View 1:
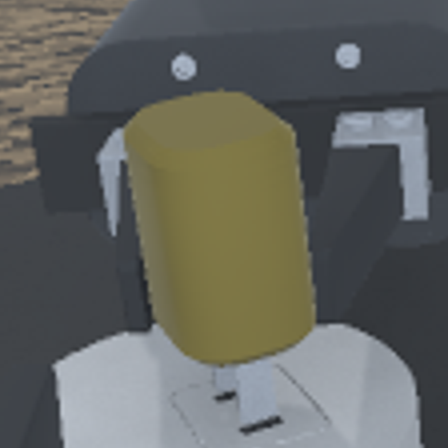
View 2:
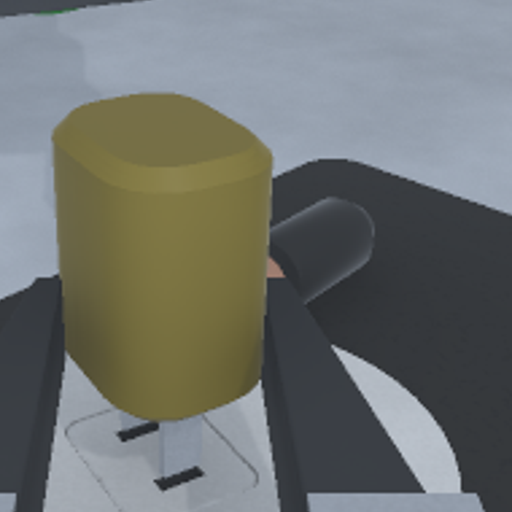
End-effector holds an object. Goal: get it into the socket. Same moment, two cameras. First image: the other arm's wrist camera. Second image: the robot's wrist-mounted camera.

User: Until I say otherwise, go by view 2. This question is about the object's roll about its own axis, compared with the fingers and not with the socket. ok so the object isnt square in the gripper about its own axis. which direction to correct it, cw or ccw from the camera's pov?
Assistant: cw
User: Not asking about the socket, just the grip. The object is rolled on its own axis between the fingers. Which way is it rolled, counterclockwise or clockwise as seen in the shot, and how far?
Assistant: Counterclockwise, 29°
